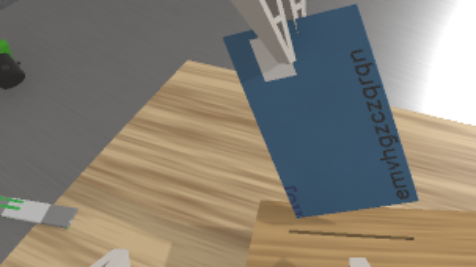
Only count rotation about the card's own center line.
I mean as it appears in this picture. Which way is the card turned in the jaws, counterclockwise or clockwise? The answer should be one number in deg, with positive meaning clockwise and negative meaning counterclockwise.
-28
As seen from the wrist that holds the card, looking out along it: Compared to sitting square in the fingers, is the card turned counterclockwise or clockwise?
counterclockwise
